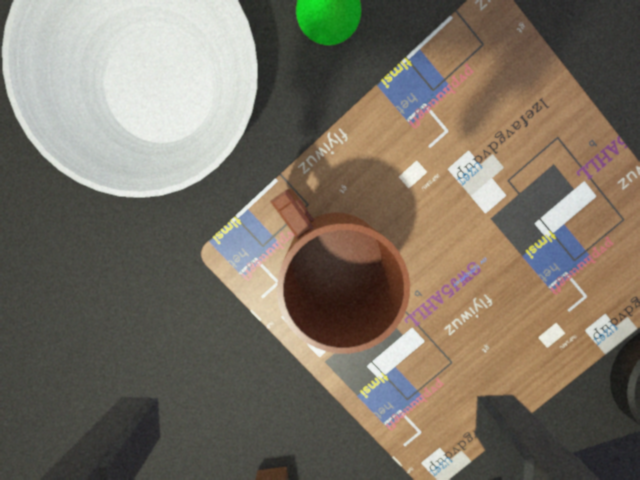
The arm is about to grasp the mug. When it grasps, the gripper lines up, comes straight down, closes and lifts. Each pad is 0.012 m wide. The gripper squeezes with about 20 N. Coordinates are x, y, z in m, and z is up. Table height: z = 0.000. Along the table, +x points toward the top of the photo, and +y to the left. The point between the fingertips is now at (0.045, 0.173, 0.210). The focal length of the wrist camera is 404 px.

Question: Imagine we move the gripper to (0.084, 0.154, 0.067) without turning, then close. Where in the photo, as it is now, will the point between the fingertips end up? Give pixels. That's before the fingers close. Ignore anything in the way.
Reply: (348, 224)

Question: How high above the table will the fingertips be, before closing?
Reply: 0.067 m

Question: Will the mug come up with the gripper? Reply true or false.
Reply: true
